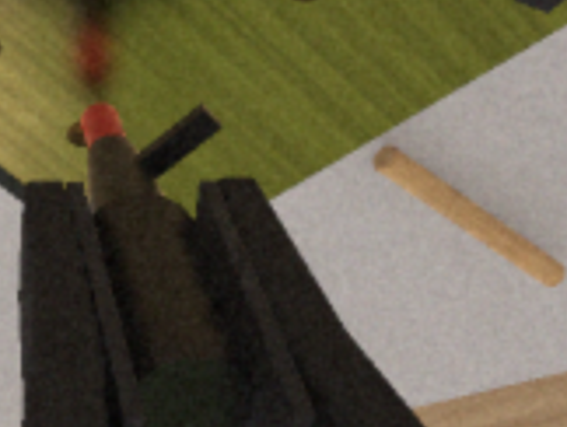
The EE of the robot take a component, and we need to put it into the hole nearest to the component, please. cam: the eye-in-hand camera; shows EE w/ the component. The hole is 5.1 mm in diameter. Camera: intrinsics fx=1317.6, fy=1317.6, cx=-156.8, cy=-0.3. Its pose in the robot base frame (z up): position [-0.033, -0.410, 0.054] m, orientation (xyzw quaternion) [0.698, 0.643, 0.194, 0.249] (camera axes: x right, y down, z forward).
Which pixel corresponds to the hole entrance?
(85, 133)
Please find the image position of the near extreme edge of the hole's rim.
(83, 119)
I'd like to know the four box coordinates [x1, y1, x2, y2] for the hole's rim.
[66, 119, 105, 147]
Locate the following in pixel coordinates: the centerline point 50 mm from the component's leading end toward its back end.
(187, 398)
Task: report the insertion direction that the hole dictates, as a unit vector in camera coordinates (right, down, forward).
[0.05, -0.60, 0.80]
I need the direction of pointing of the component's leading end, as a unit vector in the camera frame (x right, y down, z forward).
[0.01, -0.45, 0.89]
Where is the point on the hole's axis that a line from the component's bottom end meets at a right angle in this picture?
(88, 149)
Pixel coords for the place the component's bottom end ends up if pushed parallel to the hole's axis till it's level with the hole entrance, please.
(97, 102)
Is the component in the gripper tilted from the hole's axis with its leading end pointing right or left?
left
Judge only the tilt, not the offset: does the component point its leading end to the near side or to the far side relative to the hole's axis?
far side
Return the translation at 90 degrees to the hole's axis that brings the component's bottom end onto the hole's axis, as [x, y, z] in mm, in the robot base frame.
[5.5, -1.4, 0.0]
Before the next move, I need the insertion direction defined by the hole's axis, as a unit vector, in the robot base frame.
[0.00, 0.00, -1.00]
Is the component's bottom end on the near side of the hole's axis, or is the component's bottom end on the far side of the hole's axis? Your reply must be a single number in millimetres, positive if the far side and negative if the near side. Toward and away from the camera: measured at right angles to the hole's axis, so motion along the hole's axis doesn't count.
-5.3
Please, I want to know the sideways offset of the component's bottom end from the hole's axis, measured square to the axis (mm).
5.7 mm
